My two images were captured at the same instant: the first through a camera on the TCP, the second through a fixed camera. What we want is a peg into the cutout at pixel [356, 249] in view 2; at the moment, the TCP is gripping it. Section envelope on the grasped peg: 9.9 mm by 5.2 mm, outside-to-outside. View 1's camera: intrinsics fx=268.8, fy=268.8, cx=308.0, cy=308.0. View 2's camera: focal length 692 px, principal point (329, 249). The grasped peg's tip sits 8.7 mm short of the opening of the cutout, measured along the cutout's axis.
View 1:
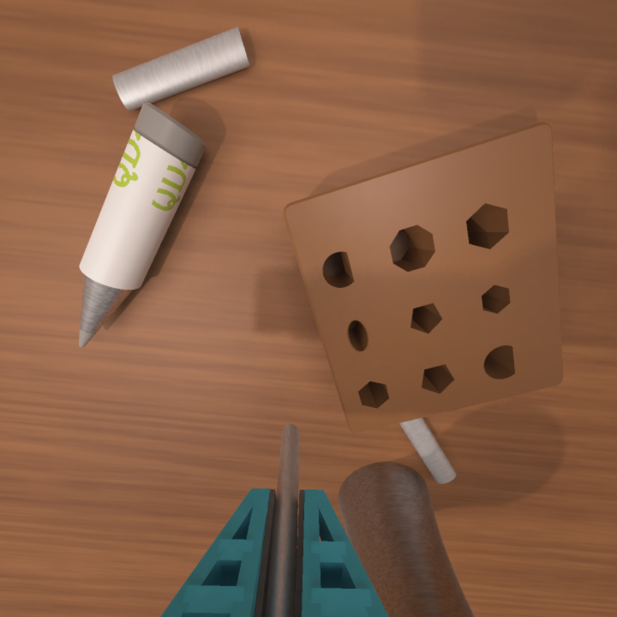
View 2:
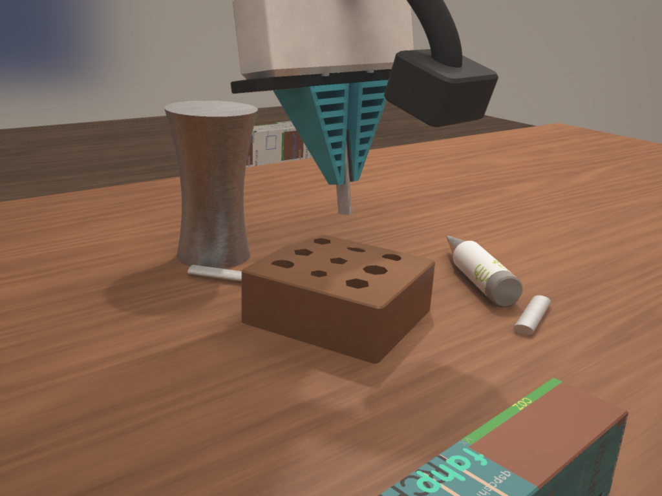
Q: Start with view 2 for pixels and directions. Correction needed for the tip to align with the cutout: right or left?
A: right
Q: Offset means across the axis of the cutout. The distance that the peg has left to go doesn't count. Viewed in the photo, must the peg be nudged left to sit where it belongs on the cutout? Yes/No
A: No
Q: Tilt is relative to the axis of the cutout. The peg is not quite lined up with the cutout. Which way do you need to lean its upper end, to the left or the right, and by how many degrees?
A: To the right, 8°
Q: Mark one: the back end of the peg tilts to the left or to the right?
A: left
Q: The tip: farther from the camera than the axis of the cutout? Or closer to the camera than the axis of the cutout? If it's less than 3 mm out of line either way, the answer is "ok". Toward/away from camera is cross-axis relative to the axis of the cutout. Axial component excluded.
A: farther
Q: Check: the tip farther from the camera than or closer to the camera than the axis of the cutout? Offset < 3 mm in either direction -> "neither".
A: farther
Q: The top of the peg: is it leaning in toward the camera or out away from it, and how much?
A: Out away from the camera, 6 degrees
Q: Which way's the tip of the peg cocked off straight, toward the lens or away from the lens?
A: Toward
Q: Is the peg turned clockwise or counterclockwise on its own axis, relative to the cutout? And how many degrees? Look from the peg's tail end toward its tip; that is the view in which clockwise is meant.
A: clockwise, 17°
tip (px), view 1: (290, 435)
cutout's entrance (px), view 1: (358, 336)
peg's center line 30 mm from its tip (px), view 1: (283, 567)
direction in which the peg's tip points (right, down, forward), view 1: [-0.01, -0.43, 0.90]
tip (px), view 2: (345, 213)
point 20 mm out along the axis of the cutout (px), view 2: (358, 213)
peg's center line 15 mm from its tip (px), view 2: (343, 187)
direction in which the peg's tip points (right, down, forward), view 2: [0.08, 0.96, 0.26]
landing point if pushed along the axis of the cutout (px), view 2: (344, 227)
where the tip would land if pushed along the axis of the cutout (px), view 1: (292, 416)
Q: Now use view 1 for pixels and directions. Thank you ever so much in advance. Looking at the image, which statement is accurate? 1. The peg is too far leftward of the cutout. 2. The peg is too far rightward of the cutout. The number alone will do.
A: 1
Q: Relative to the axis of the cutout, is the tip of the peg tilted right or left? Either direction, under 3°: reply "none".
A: none
